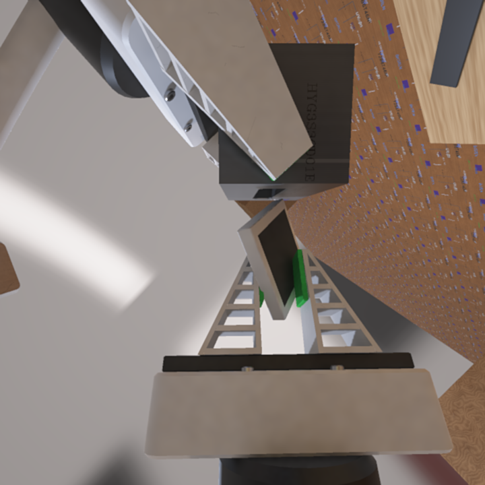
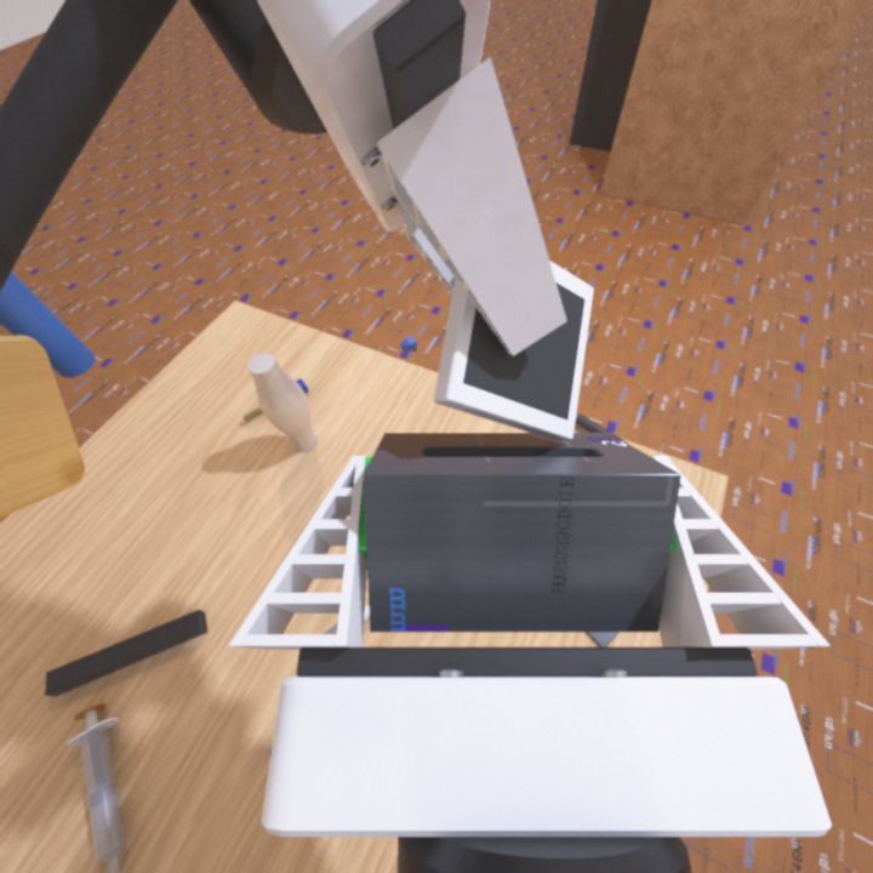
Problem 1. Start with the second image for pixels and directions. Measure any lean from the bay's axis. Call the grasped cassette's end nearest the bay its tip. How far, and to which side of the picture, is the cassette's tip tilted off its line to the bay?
6.3° to the left
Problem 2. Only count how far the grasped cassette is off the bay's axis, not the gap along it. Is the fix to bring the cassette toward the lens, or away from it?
Away from the lens, 2.4 mm.
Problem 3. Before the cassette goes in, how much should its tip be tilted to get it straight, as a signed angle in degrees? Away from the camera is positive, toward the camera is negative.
+22.4°
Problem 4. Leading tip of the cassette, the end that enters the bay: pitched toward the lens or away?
Toward the lens
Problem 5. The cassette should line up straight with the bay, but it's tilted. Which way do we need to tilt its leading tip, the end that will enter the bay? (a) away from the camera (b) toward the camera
a
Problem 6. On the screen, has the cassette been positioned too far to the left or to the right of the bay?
It has been positioned too far to the left.
